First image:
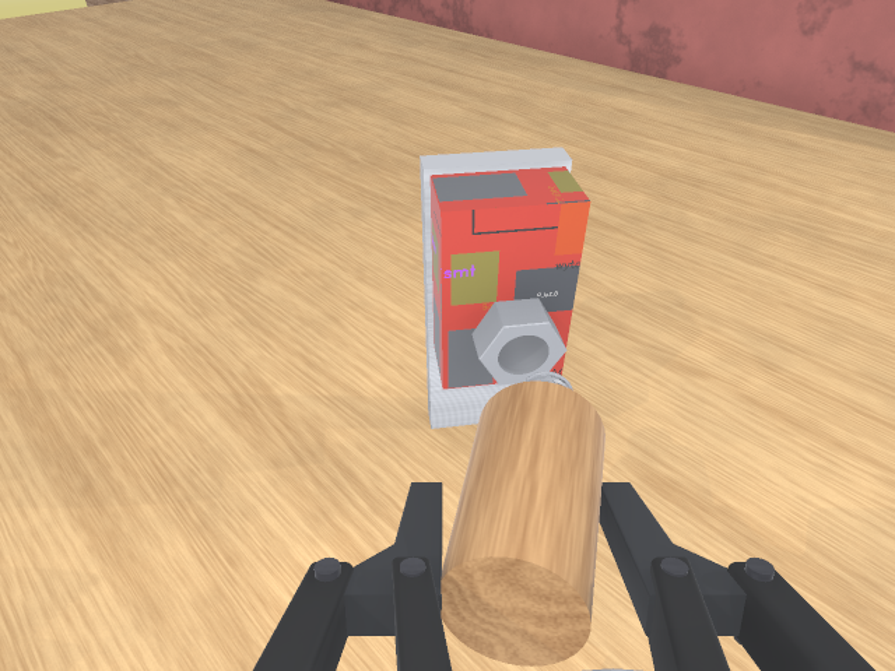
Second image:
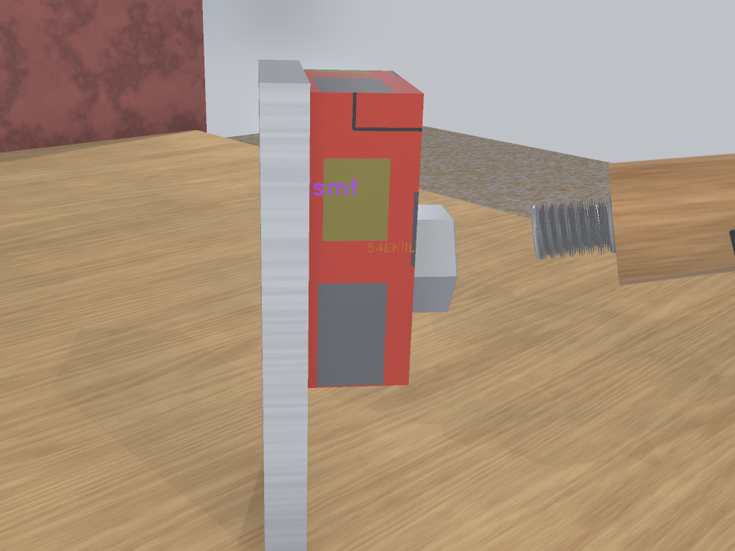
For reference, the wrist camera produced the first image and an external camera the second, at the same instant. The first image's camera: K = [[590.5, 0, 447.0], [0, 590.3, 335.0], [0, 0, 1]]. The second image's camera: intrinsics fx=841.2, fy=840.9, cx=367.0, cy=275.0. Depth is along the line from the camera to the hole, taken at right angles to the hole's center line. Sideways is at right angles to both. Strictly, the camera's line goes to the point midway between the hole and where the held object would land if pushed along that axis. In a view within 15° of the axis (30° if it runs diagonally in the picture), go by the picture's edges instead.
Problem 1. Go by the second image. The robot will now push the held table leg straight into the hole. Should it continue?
Not yet. Swing the held table leg's back end 5° down in the image and 25° away from the camera, pivoting on its tip. Shift the held table leg 6.7 mm down in the image and 1.8 mm away from the camera. Then slide it straight in.
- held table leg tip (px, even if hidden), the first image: (547, 393)
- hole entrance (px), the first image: (523, 355)
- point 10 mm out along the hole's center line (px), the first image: (531, 375)
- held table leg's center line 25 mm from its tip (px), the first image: (538, 444)
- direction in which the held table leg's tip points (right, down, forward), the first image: [0.23, -0.44, 0.87]
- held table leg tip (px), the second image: (535, 232)
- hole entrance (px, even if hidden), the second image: (445, 257)
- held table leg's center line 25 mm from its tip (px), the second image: (629, 223)
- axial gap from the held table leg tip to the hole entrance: 24.9 mm
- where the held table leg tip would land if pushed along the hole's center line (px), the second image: (447, 233)
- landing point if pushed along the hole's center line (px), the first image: (526, 339)
